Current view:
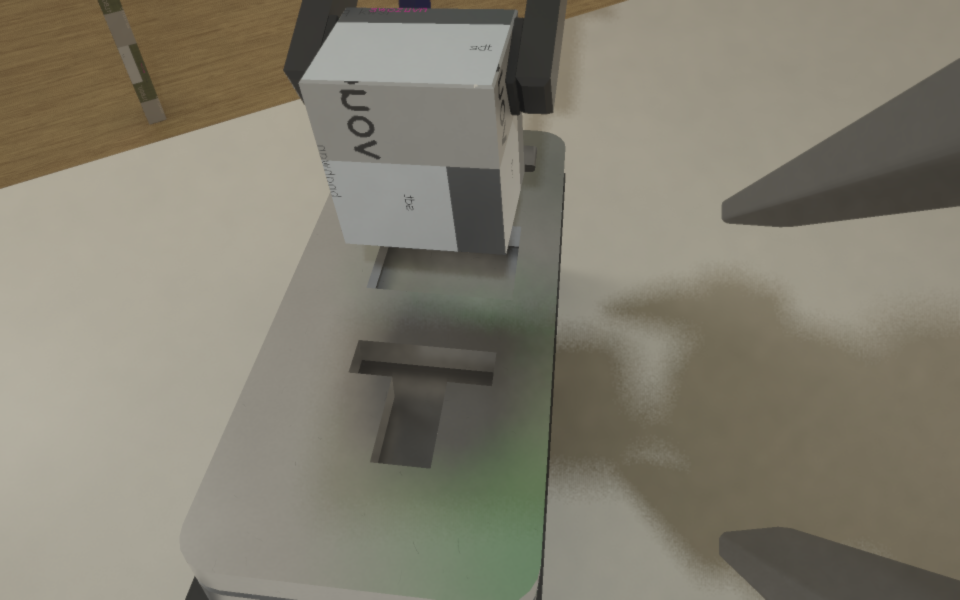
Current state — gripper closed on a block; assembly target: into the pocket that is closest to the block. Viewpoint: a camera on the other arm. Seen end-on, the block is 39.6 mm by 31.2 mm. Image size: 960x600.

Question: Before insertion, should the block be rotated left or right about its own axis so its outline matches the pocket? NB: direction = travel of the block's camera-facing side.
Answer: right
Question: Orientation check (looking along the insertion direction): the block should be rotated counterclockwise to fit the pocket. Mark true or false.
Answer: True
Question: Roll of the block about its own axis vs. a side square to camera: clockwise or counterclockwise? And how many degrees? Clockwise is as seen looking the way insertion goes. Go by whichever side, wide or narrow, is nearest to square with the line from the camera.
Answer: clockwise, 18 deg
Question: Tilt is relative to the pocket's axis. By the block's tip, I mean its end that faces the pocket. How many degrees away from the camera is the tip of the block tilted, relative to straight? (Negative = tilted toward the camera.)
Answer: 3°
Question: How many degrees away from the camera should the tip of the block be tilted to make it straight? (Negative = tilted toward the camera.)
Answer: -3°
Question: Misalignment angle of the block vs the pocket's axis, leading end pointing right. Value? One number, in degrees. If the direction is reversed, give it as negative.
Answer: 5
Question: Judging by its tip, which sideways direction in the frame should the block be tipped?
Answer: Left
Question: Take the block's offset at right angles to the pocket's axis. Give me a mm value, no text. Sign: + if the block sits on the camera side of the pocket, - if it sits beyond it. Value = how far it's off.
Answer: 10.7
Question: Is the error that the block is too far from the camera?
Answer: No
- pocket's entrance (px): (447, 255)
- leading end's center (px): (438, 207)
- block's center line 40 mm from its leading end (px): (416, 64)
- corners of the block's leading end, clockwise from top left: (381, 167), (522, 174), (504, 254), (348, 243)
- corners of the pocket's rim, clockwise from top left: (389, 216), (521, 226), (512, 300), (366, 287)
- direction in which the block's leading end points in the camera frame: [0.08, 0.67, 0.74]
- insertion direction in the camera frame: [-0.01, 0.71, 0.70]
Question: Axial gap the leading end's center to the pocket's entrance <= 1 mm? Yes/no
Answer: no
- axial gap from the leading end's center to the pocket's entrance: 25.4 mm
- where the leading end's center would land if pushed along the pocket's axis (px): (441, 281)
